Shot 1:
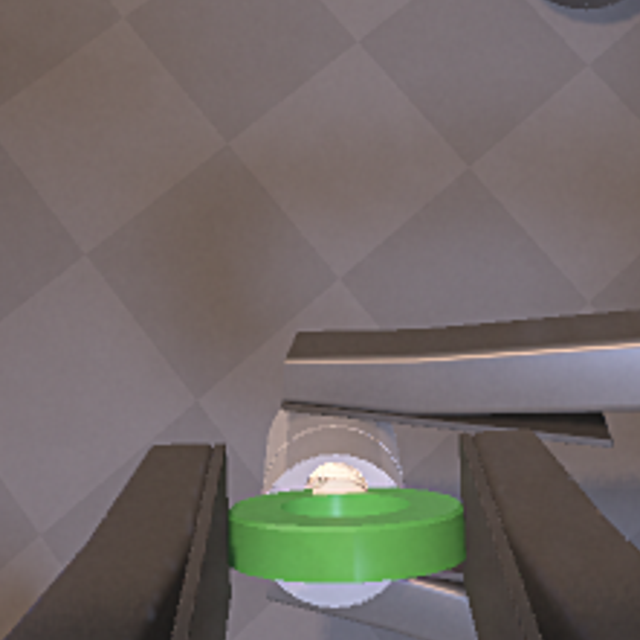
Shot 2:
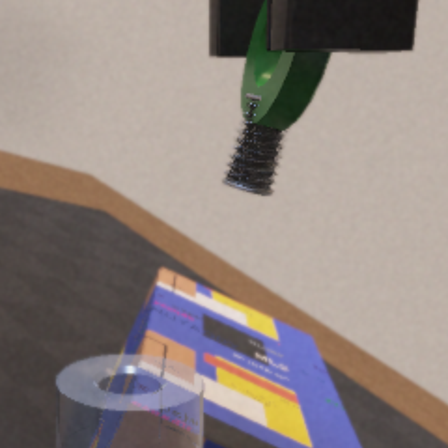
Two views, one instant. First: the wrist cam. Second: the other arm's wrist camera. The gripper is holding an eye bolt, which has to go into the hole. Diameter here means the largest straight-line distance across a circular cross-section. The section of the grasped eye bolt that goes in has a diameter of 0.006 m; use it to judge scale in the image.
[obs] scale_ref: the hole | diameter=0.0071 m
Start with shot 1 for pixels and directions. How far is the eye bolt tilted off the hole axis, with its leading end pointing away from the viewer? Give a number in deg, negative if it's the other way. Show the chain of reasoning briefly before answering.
If it were straight, the eye bolt would be seen about 23° from end-on
It's seen about 9° from end-on
Its back end leans 23 - 9 = 14° toward the viewer, so its leading end points away from the viewer
Final answer: +14
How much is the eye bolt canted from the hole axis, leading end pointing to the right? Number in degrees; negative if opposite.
-2
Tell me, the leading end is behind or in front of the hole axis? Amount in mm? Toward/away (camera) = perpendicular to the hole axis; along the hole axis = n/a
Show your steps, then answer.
Shot 1: leading end at [335, 496], hole at [334, 530]
Shot 2: leading end at [246, 189], hole at [129, 379]
Let g be the gap along the axis, d the offset away from shot 1's camera, and s the offset to the right in shot 1
s ≈ 0.2 mm
In shot 1 it looks -2.8 mm out along the axis: 0.41 g + 0.91 d = -2.8
In shot 2 it looks 20.4 mm out along the axis: 0.93 g - 0.05 d - 0.37 s = 20.4
Solving: g = 21.3 mm, d = -12.7 mm
Final answer: 12.7 mm in front
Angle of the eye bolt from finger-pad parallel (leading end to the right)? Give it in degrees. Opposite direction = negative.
-2
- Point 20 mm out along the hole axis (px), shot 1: [338, 628]
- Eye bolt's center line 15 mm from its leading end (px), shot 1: [344, 527]
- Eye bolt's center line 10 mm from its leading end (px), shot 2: [271, 100]
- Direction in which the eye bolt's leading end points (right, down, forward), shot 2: [-0.25, 0.96, 0.12]
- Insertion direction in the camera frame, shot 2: [-0.01, 0.99, 0.11]
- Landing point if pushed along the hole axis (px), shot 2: [241, 376]
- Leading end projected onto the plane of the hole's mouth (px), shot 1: [332, 413]
